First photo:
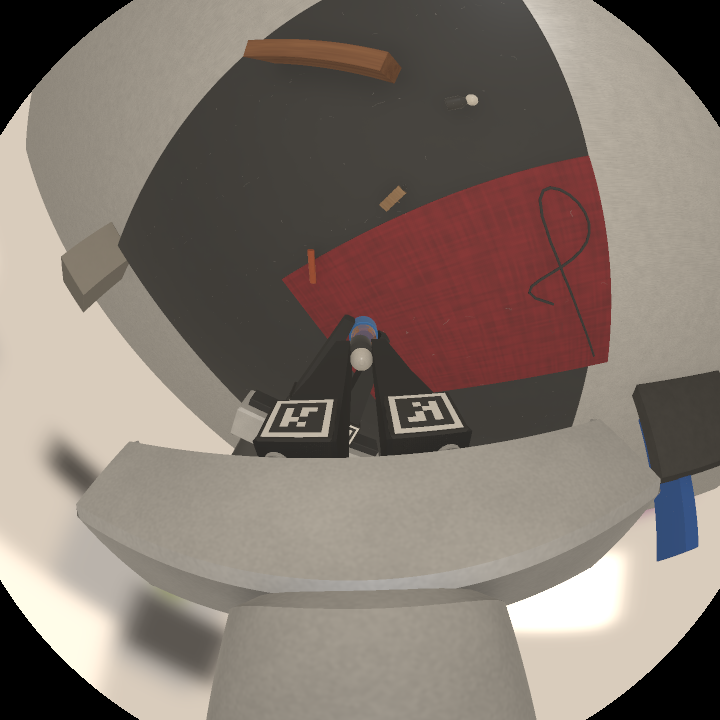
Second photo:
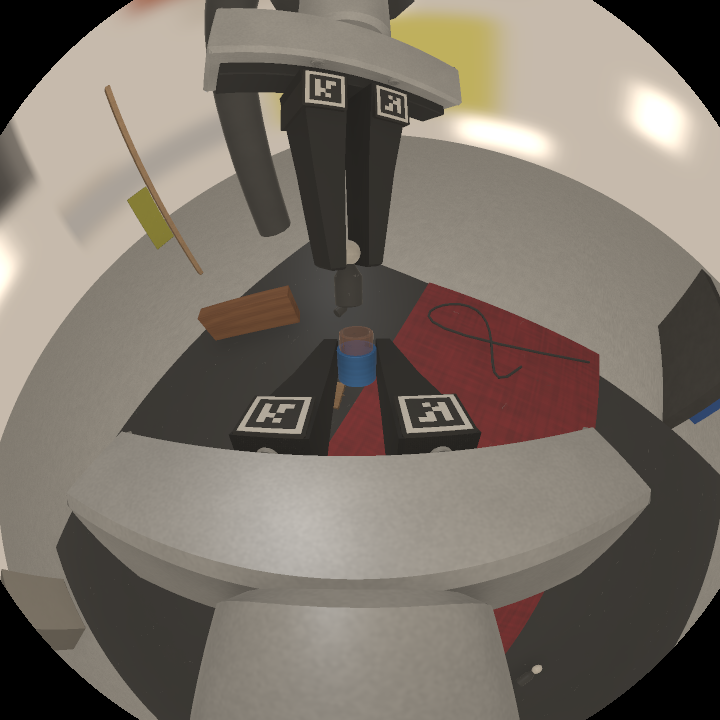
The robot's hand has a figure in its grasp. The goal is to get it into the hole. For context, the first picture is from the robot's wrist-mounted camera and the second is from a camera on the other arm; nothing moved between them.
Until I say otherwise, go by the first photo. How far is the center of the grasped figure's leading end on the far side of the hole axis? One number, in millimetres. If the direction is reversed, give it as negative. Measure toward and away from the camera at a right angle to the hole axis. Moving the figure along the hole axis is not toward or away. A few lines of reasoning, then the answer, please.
The first photo: leading end at (360, 344), hole at (363, 340)
The second photo: leading end at (349, 304), hole at (356, 331)
Let g be the gap along the axis, d the offset away from the first photo's camera, and s the offset to the right in the first photo
s ≈ -2.1 mm
In the first photo it looks 2.4 mm out along the axis: 0.33 g + 0.95 d + 0.02 s = 2.4
In the second photo it looks 12.1 mm out along the axis: 0.93 g - 0.33 d + 0.18 s = 12.1
Solving: g = 12.8 mm, d = -1.9 mm
Answer: -1.9
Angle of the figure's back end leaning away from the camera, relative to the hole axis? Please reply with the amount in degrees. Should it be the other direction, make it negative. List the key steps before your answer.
If it were straight, the figure would be seen about 20° from end-on
It's seen about 18° from end-on
Its back end leans 20 - 18 = 2° nearer to the camera, so its leading end points further from the camera
Answer: -2
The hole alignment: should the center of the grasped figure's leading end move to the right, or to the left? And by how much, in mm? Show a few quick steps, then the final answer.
Leading end at (360, 344), hole at (363, 340)
Gap along the axis ≈ 12.9 mm
Pushed straight in, it lands at (360, 337)
Its miss has a component of 3.6 px to the left
Scale that way ≈ 1.66 px/mm
Offset = 3.6 / 1.66 = 2.2 mm
Answer: Right, 2.2 mm
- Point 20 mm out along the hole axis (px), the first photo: (364, 352)
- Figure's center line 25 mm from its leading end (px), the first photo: (361, 361)
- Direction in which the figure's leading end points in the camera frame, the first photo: [-0.03, -0.35, 0.94]
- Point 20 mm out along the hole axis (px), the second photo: (354, 288)
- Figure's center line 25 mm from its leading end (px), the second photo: (347, 246)
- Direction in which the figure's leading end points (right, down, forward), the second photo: [0.02, 0.90, 0.43]
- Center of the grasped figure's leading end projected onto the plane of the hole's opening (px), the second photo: (349, 331)
